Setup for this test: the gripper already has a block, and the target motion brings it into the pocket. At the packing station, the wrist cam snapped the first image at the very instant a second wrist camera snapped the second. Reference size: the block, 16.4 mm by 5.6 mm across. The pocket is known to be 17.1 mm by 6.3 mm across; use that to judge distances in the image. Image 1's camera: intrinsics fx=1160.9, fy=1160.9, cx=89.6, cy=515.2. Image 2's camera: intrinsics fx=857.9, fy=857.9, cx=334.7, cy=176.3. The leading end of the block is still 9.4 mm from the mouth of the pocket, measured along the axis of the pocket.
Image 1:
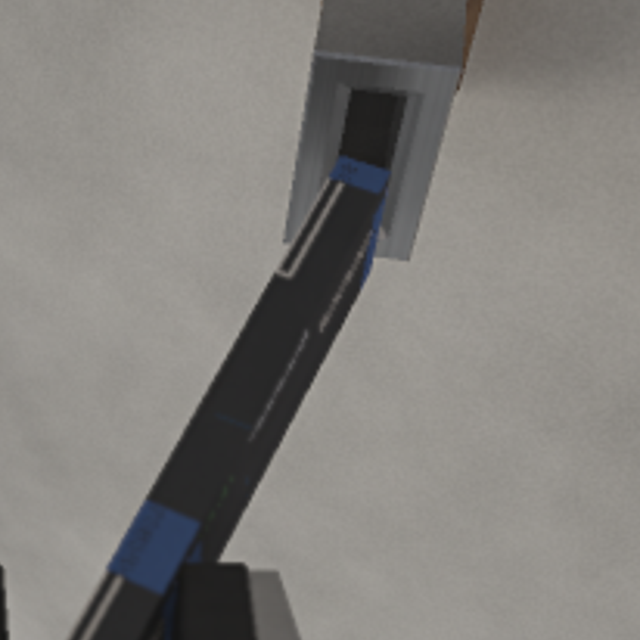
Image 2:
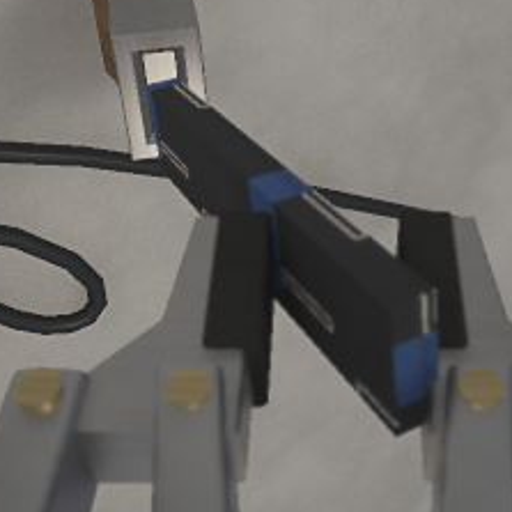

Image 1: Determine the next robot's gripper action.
Swing the block's rear end 15.9 degrees right and 9.8 degrees closer to the camera, pivoting on its tip. Then push it straight in.
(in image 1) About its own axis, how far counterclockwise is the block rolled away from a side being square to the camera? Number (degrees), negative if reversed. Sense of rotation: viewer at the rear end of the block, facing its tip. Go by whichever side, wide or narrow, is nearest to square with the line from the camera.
12.8
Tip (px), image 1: [357, 215]
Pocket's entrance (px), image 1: [364, 165]
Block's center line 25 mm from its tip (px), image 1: [264, 385]
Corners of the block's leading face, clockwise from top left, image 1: [341, 154], [392, 170], [371, 271], [326, 255]
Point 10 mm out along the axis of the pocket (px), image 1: [356, 219]
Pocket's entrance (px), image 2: [164, 97]
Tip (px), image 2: [168, 124]
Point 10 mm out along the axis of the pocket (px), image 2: [168, 125]
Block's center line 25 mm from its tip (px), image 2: [218, 173]
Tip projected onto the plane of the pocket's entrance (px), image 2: [164, 98]
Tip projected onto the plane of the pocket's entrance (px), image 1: [364, 164]
